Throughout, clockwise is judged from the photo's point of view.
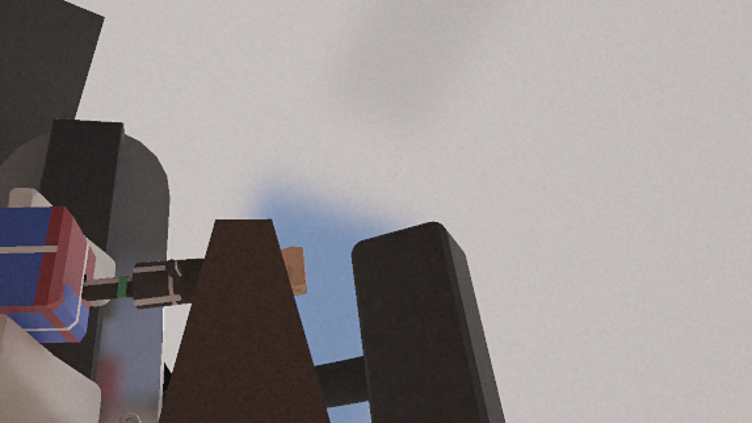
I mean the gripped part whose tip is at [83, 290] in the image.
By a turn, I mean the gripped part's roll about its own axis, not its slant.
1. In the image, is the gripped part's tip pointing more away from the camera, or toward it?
away
